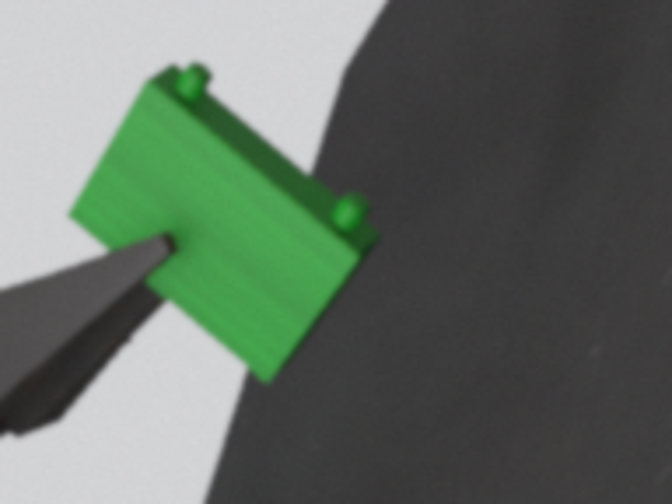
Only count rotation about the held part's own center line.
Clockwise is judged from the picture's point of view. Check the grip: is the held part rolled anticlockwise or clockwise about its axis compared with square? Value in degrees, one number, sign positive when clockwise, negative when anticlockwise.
-17
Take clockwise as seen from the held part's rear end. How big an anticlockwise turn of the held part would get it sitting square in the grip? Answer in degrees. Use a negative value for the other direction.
17
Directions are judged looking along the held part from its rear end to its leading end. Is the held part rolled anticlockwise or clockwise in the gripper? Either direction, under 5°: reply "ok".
clockwise
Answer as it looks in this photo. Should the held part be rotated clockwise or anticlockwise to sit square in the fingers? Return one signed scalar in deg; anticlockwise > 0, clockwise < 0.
-17
